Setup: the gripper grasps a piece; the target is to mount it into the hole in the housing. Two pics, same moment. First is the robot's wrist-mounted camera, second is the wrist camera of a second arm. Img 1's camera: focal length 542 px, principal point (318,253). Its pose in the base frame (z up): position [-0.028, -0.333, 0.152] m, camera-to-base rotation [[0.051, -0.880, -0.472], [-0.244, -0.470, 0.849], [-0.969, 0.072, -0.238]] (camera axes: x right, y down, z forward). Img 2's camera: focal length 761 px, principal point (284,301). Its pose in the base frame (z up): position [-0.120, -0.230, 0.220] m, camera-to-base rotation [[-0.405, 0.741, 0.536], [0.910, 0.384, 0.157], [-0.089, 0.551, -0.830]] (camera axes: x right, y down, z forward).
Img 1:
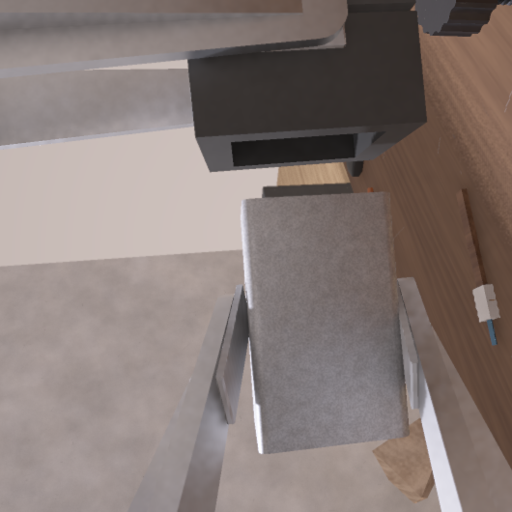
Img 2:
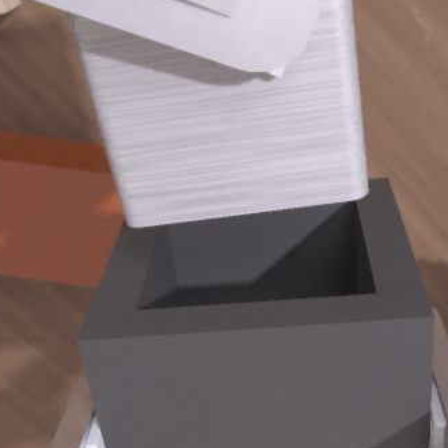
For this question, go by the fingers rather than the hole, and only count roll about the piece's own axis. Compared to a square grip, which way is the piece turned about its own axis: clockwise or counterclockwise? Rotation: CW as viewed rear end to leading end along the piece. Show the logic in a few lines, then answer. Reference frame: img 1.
Across its leading end, its midline runs from (241,210) to (373,202)
Square in the fingers, that would run from (242,211) to (375,200)
So it's rolled about 11° clockwise
Answer: Clockwise
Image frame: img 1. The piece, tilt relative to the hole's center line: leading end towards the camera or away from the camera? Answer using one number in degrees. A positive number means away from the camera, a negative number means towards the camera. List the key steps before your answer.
Leading end at (308,206)
30 mm back along its center line: (318,341)
If it were straight, that would be at (321,339)
The difference has a component of 1.7 px towards the camera
At about 0.8 px/mm, that's 1.7 / 0.8 = 2.1 mm
Its rear end leans asin(2.1 / 30) = 4° that way, so its leading end points away from the camera
Answer: +4
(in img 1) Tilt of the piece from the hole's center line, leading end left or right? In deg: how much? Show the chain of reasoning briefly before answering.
Leading end at (308,206)
30 mm back along its center line: (318,341)
If it were straight, that would be at (321,339)
The difference has a component of 2.9 px left
At about 4.49 px/mm, that's 2.9 / 4.49 = 0.6 mm
Its rear end leans asin(0.6 / 30) = 1° that way, so its leading end points right
Answer: Right, 1°
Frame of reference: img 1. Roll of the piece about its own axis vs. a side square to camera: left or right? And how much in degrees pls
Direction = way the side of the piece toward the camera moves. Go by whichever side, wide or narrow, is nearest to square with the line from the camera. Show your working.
Across its leading end, its midline runs from (241,210) to (373,202)
Square to the camera, that would run from (241,211) to (375,201)
So it's rolled about 8° right
Answer: Right, 8°
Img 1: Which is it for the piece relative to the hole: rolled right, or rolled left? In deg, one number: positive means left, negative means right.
-1
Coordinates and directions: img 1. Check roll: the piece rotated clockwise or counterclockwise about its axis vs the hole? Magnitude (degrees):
Clockwise, 1°
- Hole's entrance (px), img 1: (301,150)
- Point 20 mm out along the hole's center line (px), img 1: (310,240)
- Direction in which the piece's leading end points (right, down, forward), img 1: [-0.08, -1.00, 0.05]
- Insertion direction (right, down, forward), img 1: [-0.10, -1.00, -0.02]
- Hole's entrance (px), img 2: (257,245)
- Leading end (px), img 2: (250,163)
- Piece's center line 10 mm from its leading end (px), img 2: (237,92)
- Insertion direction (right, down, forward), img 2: [0.07, 0.85, 0.52]
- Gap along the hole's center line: 12.4 mm
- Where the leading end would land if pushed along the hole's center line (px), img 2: (258,245)
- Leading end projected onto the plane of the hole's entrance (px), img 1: (303,150)
